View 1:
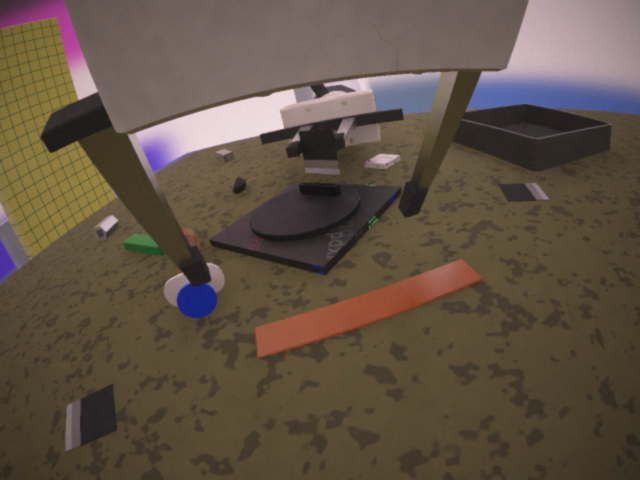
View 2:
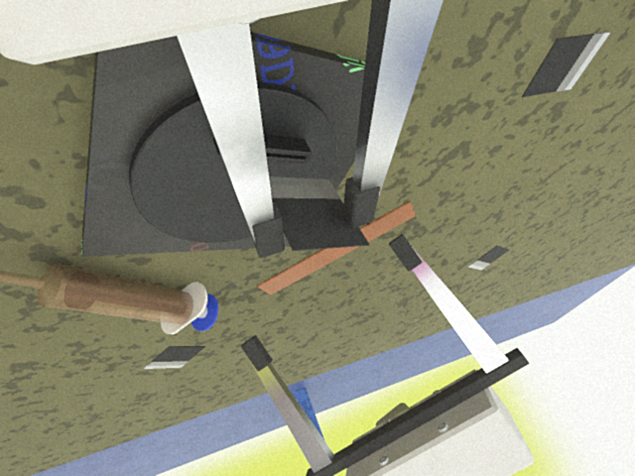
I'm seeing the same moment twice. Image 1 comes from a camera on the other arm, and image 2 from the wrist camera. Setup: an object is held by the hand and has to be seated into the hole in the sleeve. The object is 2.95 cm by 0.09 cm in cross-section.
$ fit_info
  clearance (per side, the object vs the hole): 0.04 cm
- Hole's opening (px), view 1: (318, 184)
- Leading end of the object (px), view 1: (322, 173)
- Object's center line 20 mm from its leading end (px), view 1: (317, 146)
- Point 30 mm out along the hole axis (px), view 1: (308, 145)
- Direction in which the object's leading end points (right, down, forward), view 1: [0.17, 0.87, 0.47]
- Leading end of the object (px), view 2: (294, 178)
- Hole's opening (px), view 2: (268, 155)
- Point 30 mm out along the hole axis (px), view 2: (298, 221)
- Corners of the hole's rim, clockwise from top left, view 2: (227, 149), (306, 156), (304, 160), (225, 153)
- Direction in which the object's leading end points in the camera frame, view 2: [-0.41, -0.74, 0.53]
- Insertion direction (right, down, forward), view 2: [-0.36, -0.78, 0.52]
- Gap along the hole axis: 9 mm
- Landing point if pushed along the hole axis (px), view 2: (285, 160)
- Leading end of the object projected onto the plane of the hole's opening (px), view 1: (325, 185)
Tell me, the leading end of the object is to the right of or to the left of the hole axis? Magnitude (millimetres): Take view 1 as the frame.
5 mm right
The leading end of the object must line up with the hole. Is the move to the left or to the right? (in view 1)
Left
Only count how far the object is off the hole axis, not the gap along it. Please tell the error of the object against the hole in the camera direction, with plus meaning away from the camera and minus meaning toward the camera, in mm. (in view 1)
-6 mm
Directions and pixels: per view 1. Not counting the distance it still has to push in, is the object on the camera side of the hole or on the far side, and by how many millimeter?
On the camera side, 6 mm.
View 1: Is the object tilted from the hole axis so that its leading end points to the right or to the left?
Left
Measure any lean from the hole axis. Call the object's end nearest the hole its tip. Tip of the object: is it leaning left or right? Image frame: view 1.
Left.
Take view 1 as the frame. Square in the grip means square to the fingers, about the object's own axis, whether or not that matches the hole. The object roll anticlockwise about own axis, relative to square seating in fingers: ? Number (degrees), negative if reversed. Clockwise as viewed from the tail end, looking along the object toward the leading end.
-27
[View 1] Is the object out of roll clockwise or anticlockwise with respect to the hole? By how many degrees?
1 degree clockwise
